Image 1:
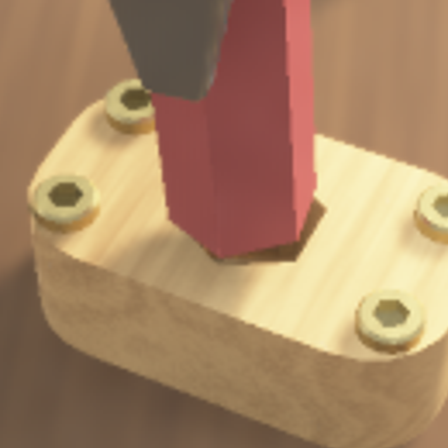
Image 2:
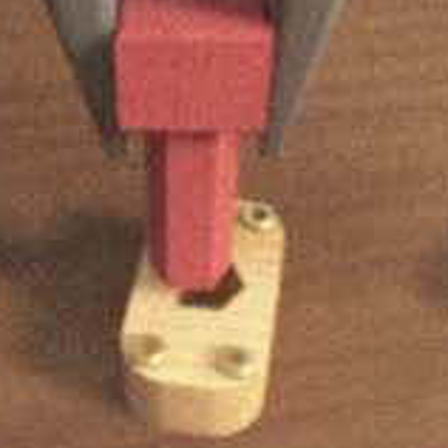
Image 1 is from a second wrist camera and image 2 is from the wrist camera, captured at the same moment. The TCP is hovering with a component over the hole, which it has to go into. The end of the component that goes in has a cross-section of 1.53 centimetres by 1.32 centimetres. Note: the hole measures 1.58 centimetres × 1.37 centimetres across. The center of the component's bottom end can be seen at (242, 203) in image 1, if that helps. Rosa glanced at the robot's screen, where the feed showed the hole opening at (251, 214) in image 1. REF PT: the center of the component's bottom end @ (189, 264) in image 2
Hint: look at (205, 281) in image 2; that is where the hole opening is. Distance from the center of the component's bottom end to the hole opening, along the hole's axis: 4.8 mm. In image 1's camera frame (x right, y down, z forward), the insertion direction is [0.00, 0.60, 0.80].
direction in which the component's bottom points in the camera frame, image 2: [-0.02, 0.66, 0.75]
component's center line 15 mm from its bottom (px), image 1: (232, 88)

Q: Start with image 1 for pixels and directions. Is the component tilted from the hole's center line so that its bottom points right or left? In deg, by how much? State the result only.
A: 4° right

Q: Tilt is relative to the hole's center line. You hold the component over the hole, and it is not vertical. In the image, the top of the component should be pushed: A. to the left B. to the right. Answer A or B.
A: B

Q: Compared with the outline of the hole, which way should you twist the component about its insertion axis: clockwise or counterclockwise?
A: Twist it clockwise.

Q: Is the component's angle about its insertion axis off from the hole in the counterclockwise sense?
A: Yes.
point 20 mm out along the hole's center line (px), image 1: (254, 67)
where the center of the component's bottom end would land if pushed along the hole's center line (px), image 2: (189, 281)
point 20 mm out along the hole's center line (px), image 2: (207, 204)

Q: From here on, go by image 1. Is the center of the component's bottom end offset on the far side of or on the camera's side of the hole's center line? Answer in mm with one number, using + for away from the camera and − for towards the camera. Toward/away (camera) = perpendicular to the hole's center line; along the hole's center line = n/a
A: -3

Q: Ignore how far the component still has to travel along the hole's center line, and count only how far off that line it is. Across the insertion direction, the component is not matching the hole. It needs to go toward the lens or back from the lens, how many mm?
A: Back from the lens, 3 mm.
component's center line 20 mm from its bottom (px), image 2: (190, 176)
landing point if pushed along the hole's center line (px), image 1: (242, 235)
